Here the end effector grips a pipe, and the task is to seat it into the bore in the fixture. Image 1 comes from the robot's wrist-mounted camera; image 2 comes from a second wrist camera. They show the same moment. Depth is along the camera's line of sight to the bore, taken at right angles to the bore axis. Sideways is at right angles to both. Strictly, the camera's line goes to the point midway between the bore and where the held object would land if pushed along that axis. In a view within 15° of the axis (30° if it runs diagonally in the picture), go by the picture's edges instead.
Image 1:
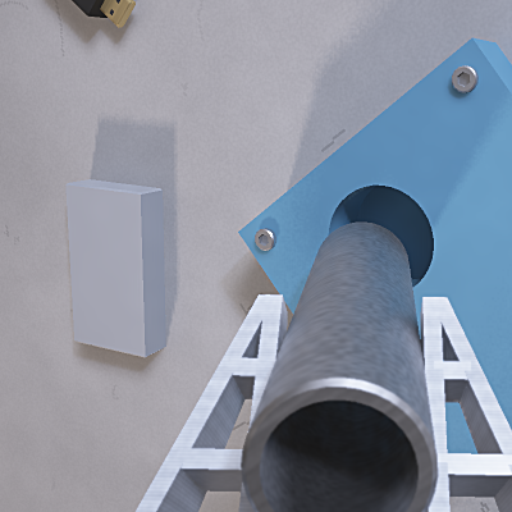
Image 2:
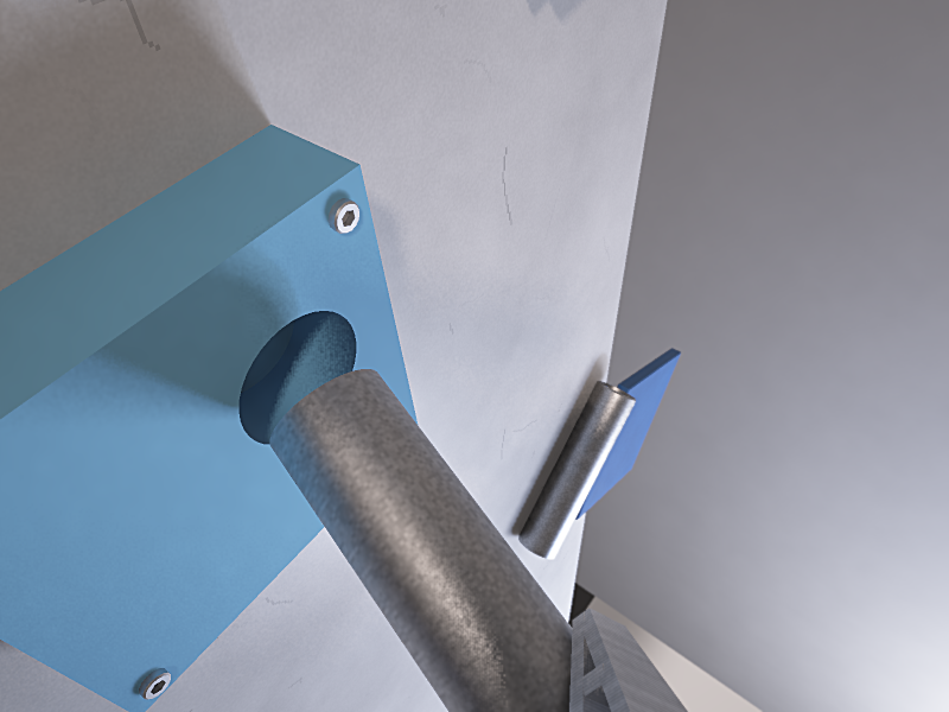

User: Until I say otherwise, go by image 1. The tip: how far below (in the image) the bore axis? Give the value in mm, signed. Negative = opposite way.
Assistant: 3.2

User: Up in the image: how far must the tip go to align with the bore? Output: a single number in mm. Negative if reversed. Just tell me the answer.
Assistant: 3.2

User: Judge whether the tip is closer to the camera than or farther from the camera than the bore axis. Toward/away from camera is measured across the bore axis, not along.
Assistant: farther

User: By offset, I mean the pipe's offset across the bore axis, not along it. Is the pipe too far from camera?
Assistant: Yes

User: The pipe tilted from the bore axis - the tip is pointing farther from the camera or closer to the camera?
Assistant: farther

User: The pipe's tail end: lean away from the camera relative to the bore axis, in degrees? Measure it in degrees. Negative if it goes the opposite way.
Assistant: -18.7

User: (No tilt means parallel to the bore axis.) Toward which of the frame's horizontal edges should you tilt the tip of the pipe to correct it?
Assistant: Toward the bottom edge

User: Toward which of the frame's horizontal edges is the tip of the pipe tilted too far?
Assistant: Toward the top edge
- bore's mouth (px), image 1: (379, 241)
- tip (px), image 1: (362, 268)
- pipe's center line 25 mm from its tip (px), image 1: (358, 303)
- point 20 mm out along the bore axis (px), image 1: (340, 261)
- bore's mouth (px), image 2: (302, 379)
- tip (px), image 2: (326, 411)
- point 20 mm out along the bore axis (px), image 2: (392, 440)
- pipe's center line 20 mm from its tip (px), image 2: (403, 517)
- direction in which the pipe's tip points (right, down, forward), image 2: [-0.61, -0.74, 0.29]
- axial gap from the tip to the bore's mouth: 9.6 mm
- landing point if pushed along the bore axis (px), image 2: (284, 382)
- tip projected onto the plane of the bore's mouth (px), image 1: (379, 258)
